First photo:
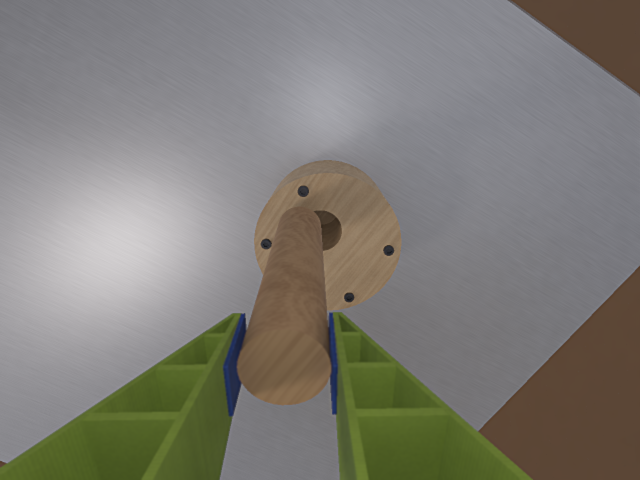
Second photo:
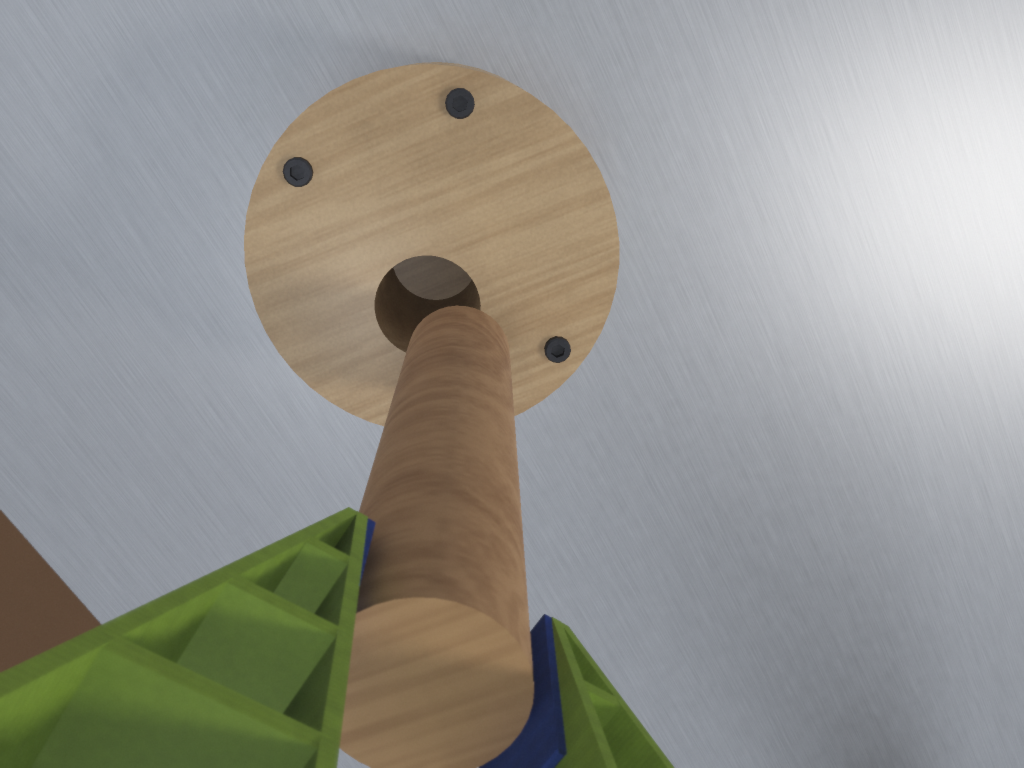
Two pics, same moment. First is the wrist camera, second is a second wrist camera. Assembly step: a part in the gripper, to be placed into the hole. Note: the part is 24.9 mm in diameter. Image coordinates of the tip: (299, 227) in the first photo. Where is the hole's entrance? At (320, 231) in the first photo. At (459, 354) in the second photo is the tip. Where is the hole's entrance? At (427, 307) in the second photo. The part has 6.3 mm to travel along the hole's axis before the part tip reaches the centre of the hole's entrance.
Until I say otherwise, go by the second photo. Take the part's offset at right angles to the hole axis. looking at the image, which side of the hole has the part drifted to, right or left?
right
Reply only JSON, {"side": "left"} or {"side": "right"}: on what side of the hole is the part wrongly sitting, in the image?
{"side": "right"}
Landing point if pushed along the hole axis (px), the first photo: (300, 223)
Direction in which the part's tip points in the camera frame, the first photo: [-0.02, -0.35, 0.94]
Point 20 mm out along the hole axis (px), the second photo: (424, 332)
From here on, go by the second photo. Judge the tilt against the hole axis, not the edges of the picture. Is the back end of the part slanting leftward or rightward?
It slants leftward.
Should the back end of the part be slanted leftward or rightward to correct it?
It should be slanted rightward.
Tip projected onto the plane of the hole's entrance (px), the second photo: (459, 346)
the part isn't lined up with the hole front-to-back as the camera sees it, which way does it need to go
forward, toward the camera
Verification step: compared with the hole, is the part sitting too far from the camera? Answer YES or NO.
YES
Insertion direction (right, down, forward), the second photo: [-0.05, -0.37, 0.93]
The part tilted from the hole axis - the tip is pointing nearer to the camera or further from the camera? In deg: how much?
Further, 1.0°
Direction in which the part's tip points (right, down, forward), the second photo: [-0.02, -0.35, 0.94]
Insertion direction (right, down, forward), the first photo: [0.02, -0.35, 0.94]
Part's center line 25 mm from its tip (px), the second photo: (455, 391)
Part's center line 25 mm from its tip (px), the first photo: (298, 242)
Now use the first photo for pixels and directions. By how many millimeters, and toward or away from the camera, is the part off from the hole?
2.9 mm toward the camera.
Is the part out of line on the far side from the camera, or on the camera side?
On the camera side, 2.9 mm.
